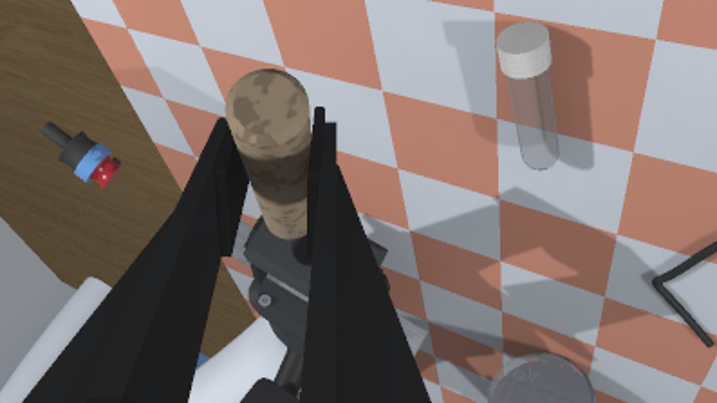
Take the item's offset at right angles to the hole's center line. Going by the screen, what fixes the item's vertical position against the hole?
Bring it higher

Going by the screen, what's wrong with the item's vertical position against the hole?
It's low

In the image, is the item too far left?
Yes

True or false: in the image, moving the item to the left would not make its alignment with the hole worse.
False

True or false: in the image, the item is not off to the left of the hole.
False
